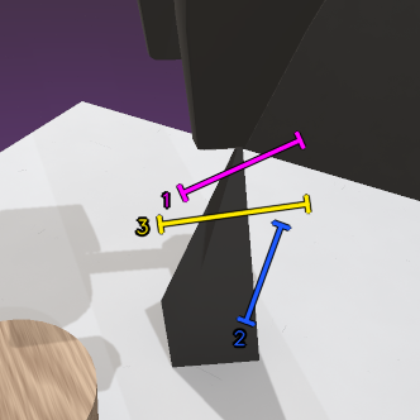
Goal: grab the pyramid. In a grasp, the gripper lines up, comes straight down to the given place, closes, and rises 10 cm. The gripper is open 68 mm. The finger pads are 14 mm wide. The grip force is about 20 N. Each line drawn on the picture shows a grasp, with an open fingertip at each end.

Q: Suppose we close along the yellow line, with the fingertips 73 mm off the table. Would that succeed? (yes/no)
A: yes
